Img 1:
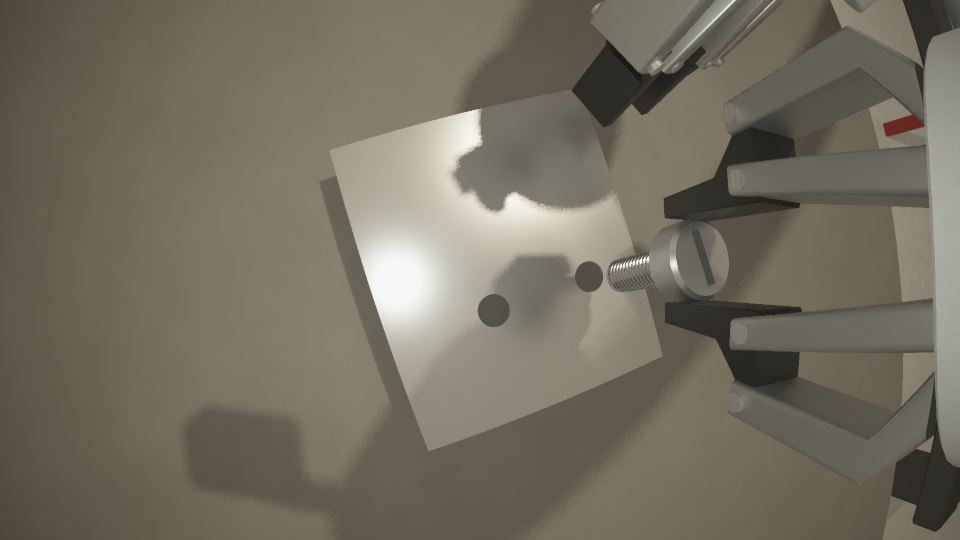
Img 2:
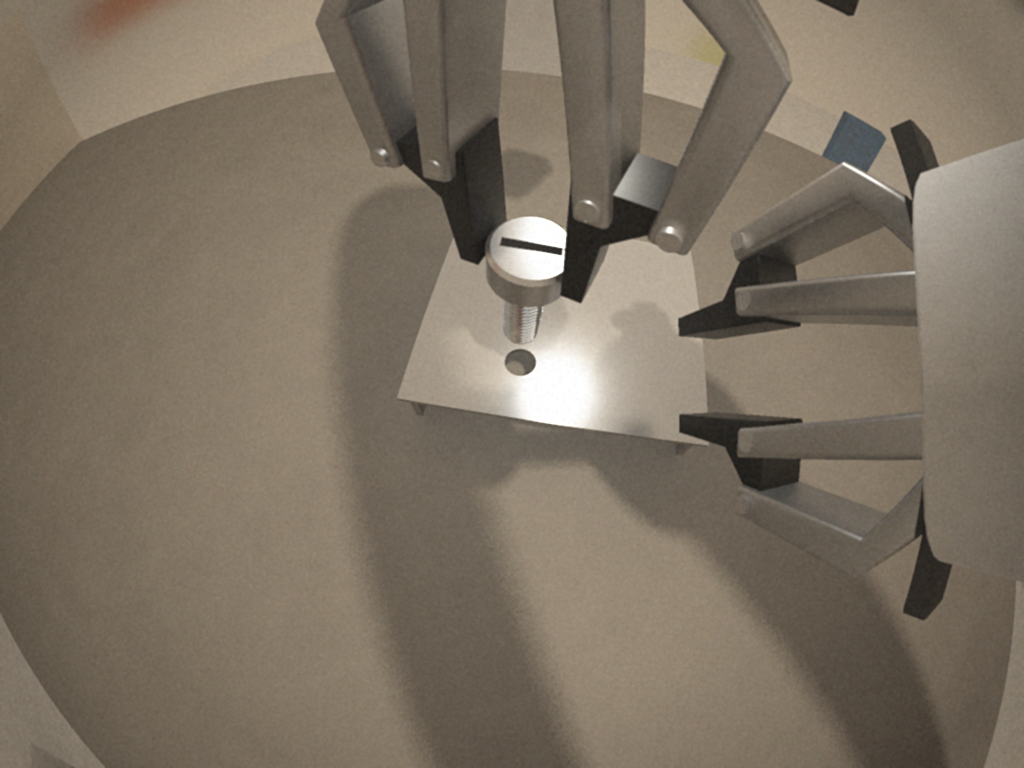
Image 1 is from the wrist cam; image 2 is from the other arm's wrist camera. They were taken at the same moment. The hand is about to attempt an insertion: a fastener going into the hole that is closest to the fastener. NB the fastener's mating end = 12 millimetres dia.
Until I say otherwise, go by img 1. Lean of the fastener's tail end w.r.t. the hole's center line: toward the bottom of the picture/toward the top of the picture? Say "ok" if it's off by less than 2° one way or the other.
up

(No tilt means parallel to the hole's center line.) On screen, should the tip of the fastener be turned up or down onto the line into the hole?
up

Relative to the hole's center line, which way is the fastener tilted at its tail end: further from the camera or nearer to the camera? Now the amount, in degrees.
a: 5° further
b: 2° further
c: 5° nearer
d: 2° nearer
a

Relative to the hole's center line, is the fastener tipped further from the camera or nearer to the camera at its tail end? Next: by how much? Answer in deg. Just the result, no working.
5° further

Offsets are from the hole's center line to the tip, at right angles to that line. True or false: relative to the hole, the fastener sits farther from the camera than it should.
True

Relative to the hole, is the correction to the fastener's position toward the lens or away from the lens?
Toward the lens
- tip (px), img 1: (619, 275)
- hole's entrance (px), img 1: (589, 276)
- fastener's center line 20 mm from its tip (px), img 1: (653, 268)
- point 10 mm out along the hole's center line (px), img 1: (600, 276)
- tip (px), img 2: (520, 329)
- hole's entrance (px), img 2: (520, 362)
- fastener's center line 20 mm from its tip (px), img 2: (524, 297)
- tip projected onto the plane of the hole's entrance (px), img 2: (519, 364)
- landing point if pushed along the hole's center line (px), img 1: (592, 276)

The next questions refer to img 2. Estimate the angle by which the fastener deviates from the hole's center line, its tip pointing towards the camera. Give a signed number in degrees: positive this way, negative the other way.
-7

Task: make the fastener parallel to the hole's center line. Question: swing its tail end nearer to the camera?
no
